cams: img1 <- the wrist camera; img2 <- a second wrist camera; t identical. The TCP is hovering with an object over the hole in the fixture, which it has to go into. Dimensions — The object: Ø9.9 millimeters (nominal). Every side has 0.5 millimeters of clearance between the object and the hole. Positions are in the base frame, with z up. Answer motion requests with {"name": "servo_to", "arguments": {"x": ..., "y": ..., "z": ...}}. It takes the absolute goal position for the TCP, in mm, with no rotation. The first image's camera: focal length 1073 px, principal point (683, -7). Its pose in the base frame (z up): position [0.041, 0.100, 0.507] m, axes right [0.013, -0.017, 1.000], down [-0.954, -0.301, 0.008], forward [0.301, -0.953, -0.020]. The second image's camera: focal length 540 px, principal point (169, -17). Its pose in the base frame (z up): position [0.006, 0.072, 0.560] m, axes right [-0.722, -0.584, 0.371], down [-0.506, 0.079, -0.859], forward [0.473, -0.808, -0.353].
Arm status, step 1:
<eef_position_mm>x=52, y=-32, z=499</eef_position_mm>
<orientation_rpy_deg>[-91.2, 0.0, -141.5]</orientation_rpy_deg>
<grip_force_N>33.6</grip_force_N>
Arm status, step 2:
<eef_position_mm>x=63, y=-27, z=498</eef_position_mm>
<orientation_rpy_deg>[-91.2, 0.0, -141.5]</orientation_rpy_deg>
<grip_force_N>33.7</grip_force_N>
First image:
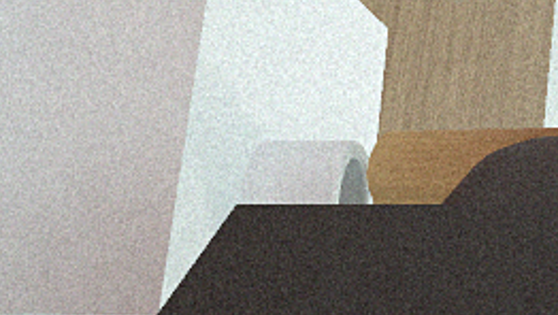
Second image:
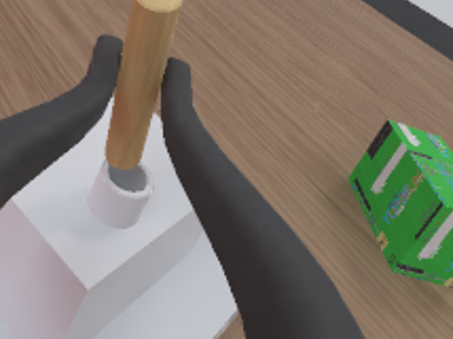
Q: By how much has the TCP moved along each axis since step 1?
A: x=11, y=5, z=-1

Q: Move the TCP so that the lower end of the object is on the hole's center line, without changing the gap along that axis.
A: {"name": "servo_to", "arguments": {"x": 59, "y": -27, "z": 498}}
